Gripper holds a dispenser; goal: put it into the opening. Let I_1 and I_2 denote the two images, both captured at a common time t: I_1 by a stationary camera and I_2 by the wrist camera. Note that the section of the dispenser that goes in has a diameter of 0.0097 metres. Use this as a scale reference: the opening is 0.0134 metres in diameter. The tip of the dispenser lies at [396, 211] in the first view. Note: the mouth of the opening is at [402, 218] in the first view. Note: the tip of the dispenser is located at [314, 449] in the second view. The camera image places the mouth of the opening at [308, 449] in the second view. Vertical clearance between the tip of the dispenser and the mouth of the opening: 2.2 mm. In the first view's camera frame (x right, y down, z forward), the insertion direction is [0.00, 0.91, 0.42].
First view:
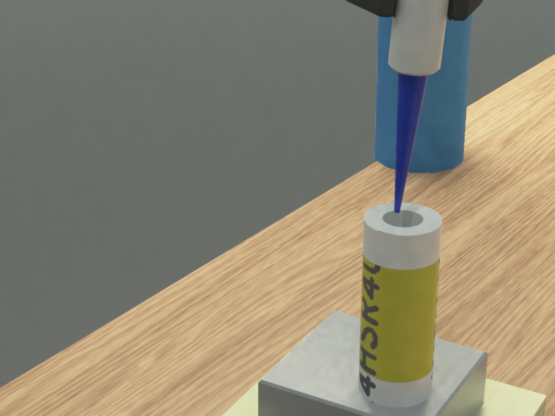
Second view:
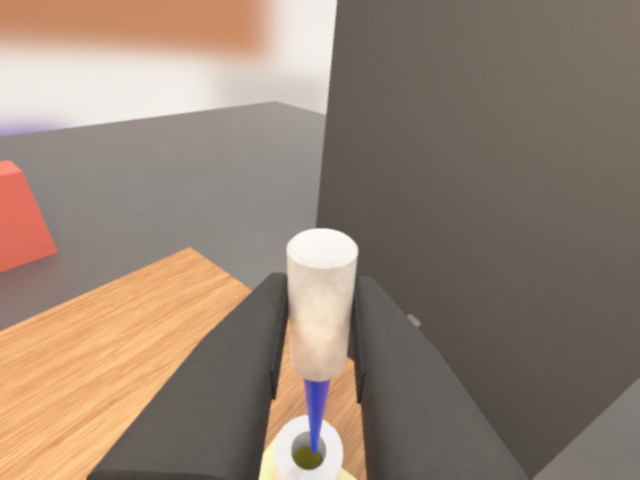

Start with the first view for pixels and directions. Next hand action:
Tilt the dispenser's back end 4 degrees to the left, pivoting on its lower end. Move the dispenser 2.0 mm to the right. Then slide it straight in.
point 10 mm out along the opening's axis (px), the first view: [404, 190]
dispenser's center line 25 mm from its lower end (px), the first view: [405, 142]
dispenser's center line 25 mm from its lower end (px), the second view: [315, 409]
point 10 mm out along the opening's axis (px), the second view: [310, 436]
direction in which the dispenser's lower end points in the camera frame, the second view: [-0.03, 0.86, 0.51]
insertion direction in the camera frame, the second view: [-0.09, 0.83, 0.55]
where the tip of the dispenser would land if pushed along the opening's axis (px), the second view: [313, 452]
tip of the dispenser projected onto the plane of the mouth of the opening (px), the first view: [396, 217]
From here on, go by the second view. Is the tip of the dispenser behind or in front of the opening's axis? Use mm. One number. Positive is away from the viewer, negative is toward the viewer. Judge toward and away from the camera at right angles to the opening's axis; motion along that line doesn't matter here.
-0.5
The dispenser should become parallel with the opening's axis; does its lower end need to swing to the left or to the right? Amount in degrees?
left, 4 degrees
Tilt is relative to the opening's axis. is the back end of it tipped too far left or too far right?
left
